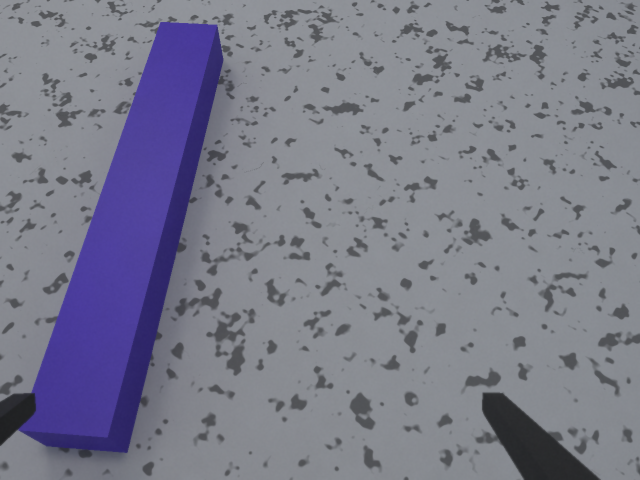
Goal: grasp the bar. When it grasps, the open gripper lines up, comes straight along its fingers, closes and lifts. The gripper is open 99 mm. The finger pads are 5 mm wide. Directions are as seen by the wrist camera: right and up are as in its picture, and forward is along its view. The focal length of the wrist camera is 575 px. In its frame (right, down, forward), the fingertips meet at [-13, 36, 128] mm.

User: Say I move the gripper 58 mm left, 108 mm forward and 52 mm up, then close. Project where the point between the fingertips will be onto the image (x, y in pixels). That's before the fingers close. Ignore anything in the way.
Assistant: [146, 199]

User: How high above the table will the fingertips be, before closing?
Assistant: 13 mm

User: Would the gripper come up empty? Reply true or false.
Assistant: false
